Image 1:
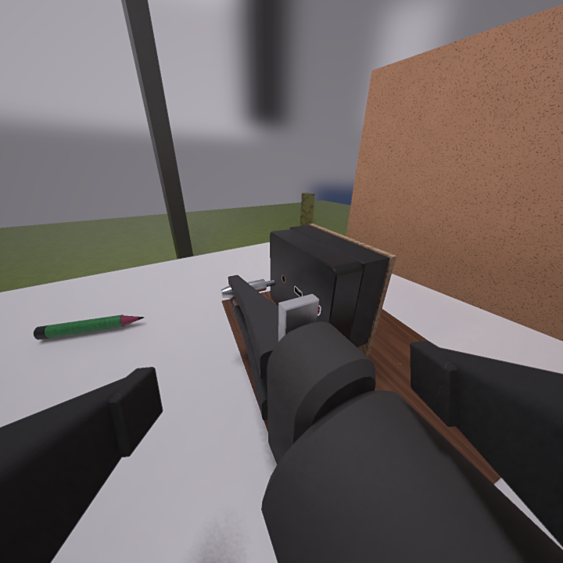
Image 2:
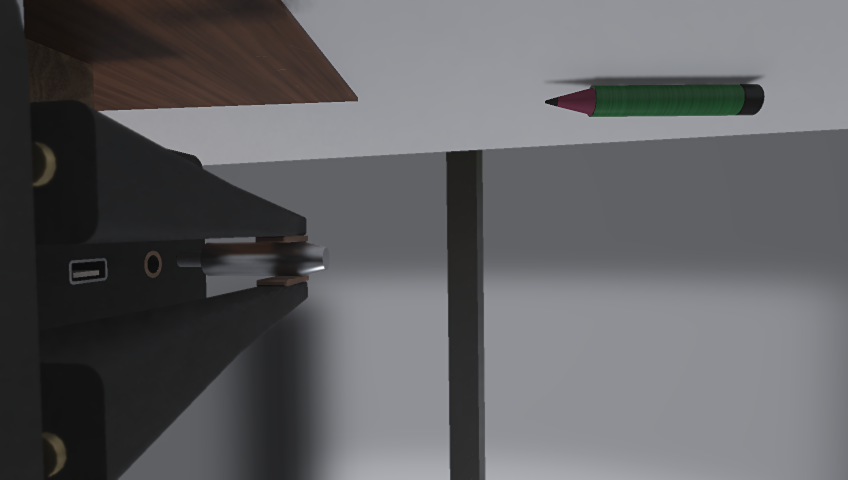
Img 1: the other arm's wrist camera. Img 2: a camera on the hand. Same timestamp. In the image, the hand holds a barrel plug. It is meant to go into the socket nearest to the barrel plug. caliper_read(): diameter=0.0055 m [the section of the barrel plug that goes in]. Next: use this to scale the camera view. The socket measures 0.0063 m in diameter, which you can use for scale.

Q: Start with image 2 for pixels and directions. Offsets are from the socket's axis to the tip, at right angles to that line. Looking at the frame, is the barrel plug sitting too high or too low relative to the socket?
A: Too high

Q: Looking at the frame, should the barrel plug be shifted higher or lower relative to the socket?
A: Lower

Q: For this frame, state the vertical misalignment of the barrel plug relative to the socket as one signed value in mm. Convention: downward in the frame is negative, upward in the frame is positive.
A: +2 mm
